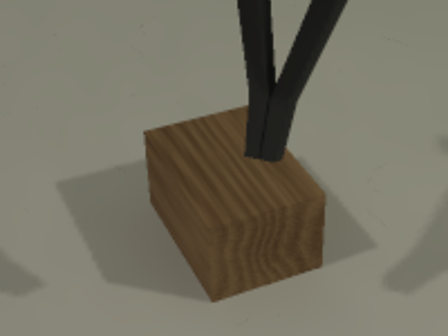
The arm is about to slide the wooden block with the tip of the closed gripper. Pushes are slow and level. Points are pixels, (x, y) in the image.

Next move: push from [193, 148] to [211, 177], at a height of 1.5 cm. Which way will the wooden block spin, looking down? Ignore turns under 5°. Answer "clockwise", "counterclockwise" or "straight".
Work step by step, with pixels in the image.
In the image, it goes mostly down.
The center of mass is at [232, 198]. Projected to the push's height, it's at [232, 211].
The push's line passes through the center of mass.
Pushing down, through the center of mass, slides it with almost no turn.
Answer: straight
